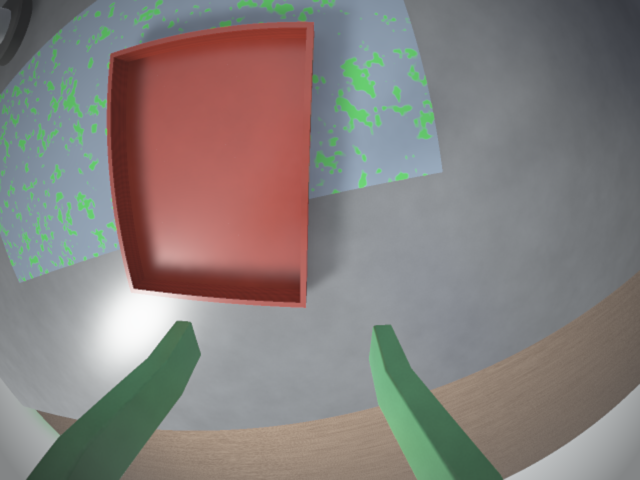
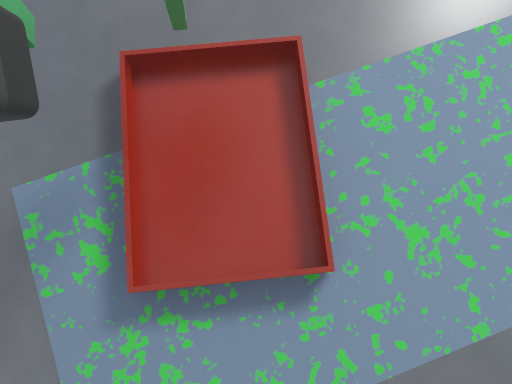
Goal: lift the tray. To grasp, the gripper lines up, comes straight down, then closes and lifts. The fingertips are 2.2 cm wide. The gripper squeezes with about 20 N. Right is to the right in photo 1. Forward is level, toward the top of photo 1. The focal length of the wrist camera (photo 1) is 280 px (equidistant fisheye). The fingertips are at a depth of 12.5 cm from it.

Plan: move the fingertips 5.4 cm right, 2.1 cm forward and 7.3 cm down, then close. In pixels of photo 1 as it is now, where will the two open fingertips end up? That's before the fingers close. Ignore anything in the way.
[307, 247] and [429, 246]

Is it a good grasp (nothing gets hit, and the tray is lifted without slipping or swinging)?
No.
